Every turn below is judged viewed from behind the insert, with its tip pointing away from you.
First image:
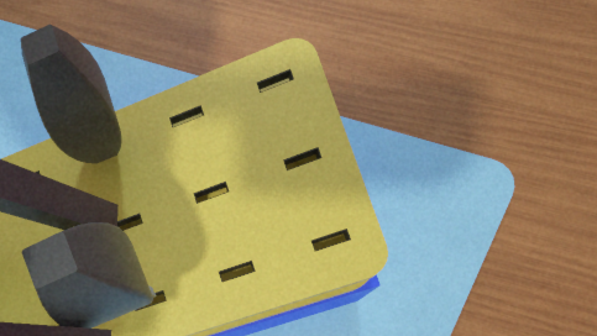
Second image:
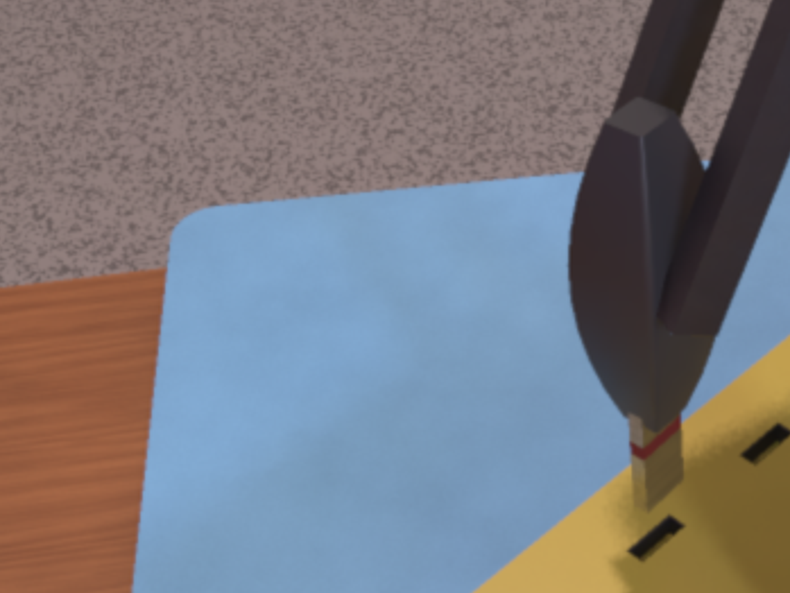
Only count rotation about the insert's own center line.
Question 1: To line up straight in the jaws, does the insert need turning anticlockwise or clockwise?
clockwise
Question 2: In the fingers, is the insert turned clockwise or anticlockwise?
anticlockwise
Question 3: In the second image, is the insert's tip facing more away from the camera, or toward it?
away
